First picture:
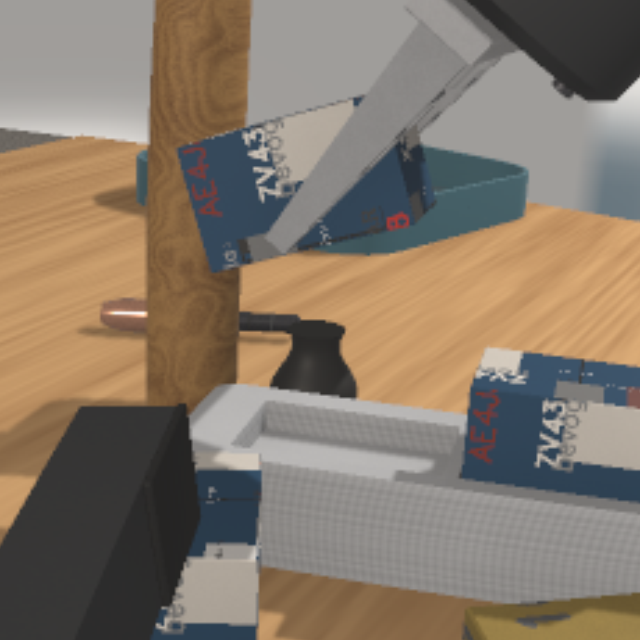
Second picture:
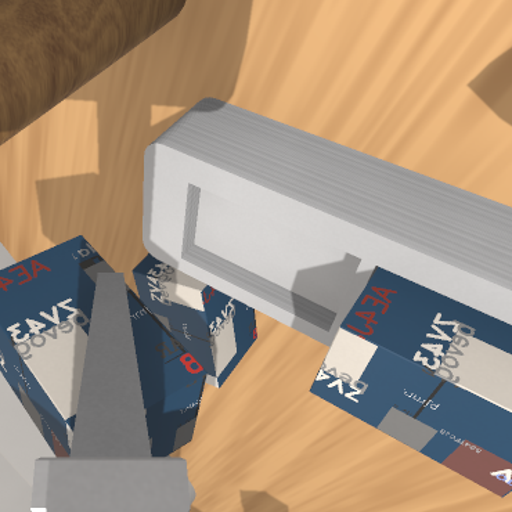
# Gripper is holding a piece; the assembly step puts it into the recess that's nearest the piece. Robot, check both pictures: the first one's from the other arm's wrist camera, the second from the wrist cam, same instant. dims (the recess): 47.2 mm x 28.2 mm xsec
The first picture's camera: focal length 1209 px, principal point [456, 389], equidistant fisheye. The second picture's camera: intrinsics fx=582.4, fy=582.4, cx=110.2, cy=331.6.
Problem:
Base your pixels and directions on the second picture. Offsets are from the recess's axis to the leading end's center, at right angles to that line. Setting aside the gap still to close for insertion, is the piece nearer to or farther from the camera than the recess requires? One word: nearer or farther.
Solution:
nearer

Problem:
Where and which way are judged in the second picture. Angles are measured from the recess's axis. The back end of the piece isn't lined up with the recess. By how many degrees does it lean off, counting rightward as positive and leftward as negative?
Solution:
-19°

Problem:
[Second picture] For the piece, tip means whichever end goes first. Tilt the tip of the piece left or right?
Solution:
Left

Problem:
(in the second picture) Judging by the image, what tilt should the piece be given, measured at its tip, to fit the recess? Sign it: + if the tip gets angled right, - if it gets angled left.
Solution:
-19°

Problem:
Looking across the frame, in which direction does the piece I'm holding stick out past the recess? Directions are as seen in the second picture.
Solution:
To the left.
